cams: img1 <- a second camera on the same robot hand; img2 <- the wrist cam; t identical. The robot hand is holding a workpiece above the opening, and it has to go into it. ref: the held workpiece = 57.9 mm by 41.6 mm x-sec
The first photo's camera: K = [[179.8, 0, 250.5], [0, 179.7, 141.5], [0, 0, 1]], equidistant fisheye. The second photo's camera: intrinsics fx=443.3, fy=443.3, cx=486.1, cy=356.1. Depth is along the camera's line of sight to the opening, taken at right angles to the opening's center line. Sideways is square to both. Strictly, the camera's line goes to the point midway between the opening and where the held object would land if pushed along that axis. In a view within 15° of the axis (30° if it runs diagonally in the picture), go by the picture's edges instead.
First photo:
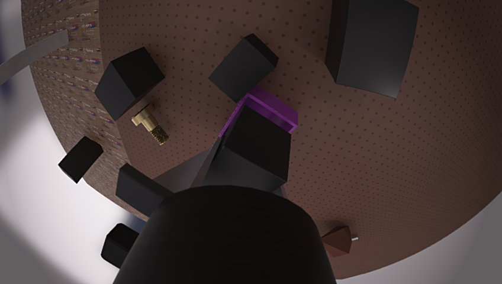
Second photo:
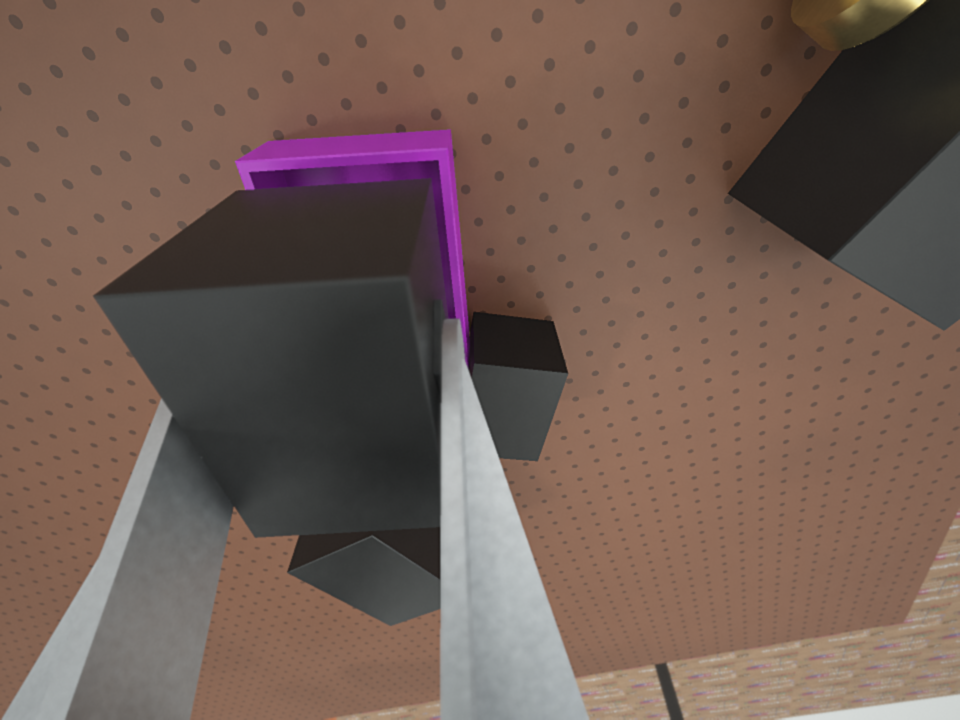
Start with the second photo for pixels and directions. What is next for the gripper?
It's lined up and straight, so slide it straight in.
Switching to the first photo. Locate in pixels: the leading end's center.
(249, 142)
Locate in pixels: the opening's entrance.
(252, 135)
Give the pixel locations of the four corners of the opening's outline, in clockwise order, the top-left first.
(247, 96), (293, 126), (255, 164), (217, 142)
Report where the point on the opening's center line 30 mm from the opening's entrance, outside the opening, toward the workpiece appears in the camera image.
(243, 159)
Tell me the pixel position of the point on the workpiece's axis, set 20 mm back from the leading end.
(243, 159)
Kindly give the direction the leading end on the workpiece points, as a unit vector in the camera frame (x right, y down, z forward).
[0.22, -0.63, 0.74]
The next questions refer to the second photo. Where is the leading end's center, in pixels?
(363, 301)
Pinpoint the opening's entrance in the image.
(370, 283)
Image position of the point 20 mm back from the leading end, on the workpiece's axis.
(346, 348)
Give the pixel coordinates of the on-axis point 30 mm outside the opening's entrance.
(346, 348)
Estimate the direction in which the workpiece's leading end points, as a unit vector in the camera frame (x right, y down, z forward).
[-0.03, -0.60, 0.80]
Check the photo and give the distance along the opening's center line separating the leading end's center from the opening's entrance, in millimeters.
10
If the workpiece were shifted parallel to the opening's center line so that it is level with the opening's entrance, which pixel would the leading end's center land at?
(370, 283)
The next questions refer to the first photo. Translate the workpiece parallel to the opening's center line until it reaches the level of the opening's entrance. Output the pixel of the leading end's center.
(252, 135)
